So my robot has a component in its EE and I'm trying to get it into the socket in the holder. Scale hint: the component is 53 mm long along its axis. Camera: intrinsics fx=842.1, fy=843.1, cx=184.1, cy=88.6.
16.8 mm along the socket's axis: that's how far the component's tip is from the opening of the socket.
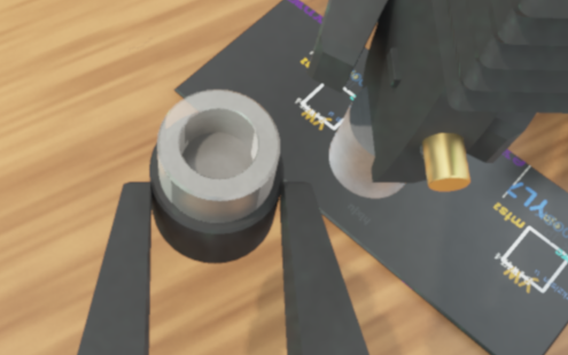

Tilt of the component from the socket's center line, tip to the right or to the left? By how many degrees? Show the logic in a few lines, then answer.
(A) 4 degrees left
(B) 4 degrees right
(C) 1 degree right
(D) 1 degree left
Tip at [369, 160]
30 mm back along its center line: [453, 29]
If it were straight, that would be at [433, 17]
The difference has a component of 21.7 px to the right
At about 11.65 px/mm, that's 21.7 / 11.65 = 1.9 mm
Its tail end leans asin(1.9 / 30) = 4° that way, so its tip points to the left
Final answer: A
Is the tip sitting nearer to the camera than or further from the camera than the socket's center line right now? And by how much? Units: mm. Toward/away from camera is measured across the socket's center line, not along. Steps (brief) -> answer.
Tip at [369, 160], socket at [218, 141]
Gap along the axis ≈ 16.8 mm
Pushed straight in, it lands at [345, 212]
Its miss has a component of 36.3 px nearer to the camera
Scale that way ≈ 6.52 px/mm
Offset = 36.3 / 6.52 = 5.6 mm
Final answer: 5.6 mm nearer
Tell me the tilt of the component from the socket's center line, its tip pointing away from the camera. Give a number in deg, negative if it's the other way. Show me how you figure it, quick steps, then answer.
If it were straight, the component would be seen about 28° from end-on
It's seen about 27° from end-on
Its tail end leans 28 - 27 = 1° nearer to the camera, so its tip points further from the camera
Final answer: 1
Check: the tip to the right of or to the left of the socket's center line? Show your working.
Tip at [369, 160], socket at [218, 141]
Gap along the axis ≈ 16.8 mm
Pushed straight in, it lands at [345, 212]
Its miss has a component of 140.1 px to the right
Scale that way ≈ 7.21 px/mm
Offset = 140.1 / 7.21 = 19.4 mm
Final answer: Right
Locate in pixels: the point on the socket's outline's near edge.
[208, 176]
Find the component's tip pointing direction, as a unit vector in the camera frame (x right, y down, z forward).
[-0.05, 0.46, 0.89]
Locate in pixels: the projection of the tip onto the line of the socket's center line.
[223, 83]
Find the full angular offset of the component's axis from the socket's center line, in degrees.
4
